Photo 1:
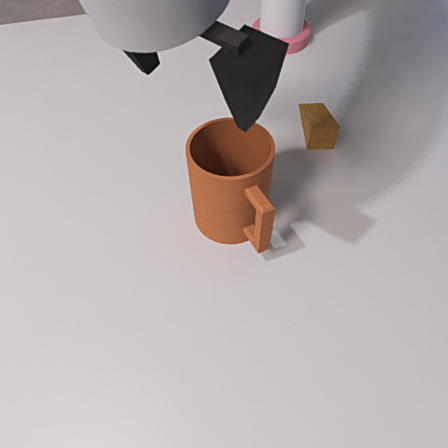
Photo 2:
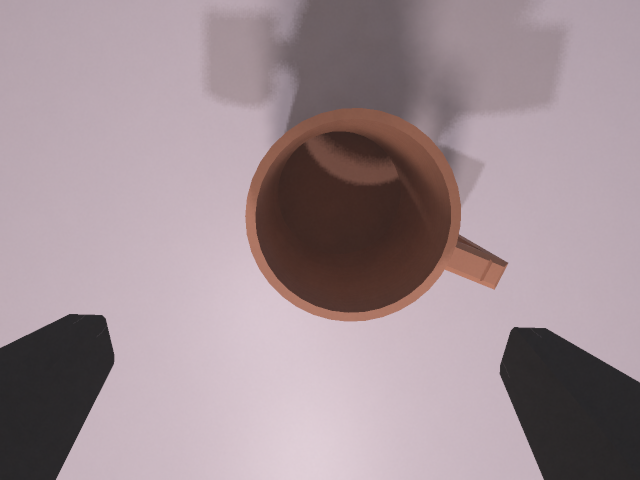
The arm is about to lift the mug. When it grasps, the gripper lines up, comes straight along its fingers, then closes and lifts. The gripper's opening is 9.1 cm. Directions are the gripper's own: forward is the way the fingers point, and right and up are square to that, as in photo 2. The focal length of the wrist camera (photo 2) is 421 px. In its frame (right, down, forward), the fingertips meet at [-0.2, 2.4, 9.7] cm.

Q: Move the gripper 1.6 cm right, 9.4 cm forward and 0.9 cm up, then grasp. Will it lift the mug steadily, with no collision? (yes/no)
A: yes

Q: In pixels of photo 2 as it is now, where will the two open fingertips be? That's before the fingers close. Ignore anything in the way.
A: [245, 173] and [460, 180]

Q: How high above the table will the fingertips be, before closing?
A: 6.0 cm
